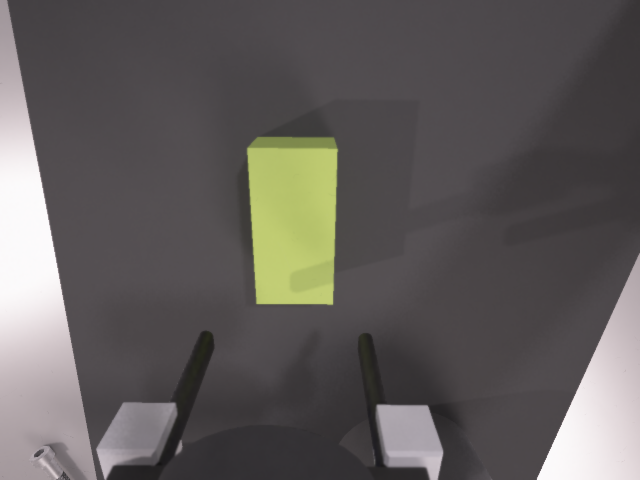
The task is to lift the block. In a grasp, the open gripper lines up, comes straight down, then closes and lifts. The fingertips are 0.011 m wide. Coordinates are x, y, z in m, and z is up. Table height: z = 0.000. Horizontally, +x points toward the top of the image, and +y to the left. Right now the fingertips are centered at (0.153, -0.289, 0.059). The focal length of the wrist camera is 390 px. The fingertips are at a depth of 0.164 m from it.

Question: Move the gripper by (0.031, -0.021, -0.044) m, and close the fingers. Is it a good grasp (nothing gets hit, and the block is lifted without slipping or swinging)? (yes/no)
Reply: no

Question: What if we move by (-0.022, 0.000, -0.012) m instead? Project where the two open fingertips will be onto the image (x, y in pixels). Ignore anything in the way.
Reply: (225, 362) and (353, 363)

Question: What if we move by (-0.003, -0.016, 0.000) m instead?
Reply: (254, 346) and (395, 348)
